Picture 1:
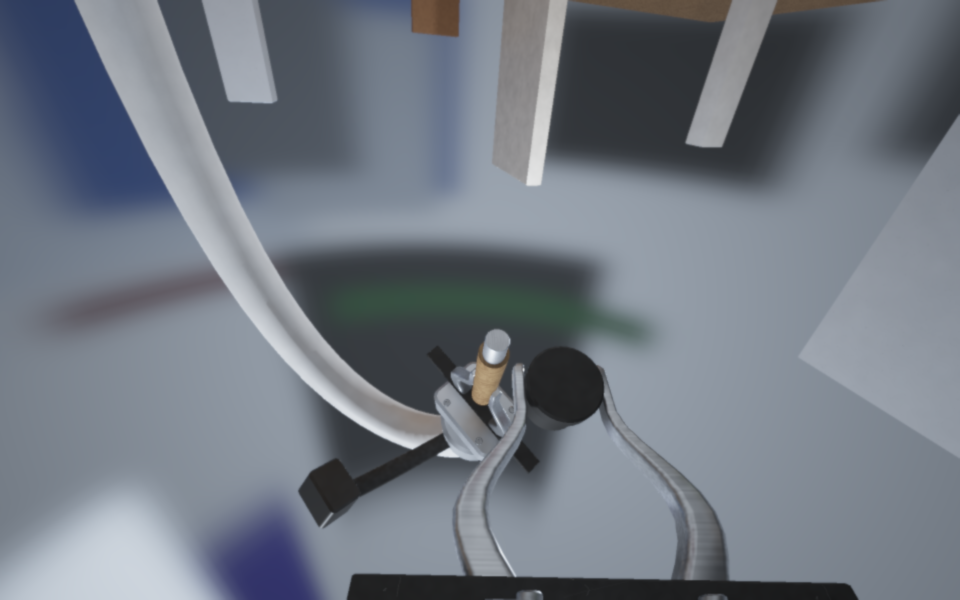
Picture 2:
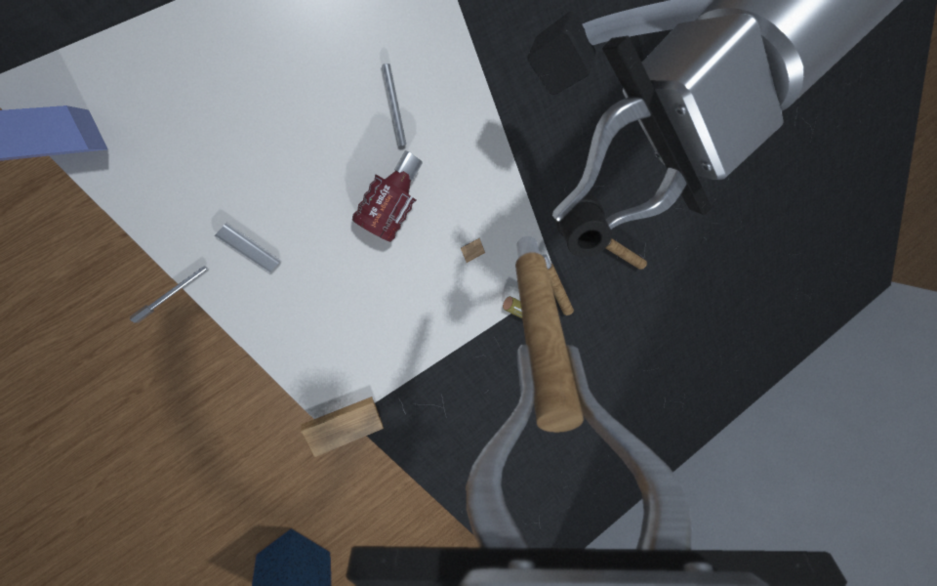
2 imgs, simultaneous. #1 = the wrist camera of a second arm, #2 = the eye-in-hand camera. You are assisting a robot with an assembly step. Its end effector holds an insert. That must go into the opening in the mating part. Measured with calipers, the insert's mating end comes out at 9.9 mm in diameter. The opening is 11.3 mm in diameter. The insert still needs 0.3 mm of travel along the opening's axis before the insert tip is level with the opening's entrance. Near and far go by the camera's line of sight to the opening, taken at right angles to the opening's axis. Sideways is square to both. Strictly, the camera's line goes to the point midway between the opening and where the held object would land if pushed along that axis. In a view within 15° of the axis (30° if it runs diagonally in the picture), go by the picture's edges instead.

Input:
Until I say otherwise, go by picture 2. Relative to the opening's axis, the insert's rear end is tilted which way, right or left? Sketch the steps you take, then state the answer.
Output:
Tip at (526, 244)
50 mm back along its center line: (541, 321)
If it were straight, that would be at (545, 322)
The difference has a component of 4.0 px left
At about 2.64 px/mm, that's 4.0 / 2.64 = 1.5 mm
Its rear end leans asin(1.5 / 50) = 2° that way, so its tip points right
Final answer: left

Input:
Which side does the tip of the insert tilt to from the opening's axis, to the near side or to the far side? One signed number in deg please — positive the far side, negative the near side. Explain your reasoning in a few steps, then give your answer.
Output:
If it were straight, the insert would be seen about 38° from end-on
It's seen about 37° from end-on
Its rear end leans 38 - 37 = 1° to the near side, so its tip points to the far side
Final answer: 1
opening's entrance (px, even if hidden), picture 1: (550, 400)
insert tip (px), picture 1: (497, 340)
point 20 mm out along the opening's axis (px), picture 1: (541, 412)
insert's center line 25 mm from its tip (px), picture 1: (492, 360)
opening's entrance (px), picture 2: (589, 240)
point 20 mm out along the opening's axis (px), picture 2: (602, 266)
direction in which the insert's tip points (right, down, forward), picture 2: [0.01, -0.69, 0.72]
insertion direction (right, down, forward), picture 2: [-0.03, -0.69, 0.72]
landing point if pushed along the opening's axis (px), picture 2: (526, 243)
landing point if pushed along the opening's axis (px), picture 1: (497, 340)

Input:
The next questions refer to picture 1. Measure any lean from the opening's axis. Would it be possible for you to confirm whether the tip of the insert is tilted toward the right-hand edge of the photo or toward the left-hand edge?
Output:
It is tilted toward the right-hand edge.

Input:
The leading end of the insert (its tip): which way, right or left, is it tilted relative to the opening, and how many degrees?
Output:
Right, 2°
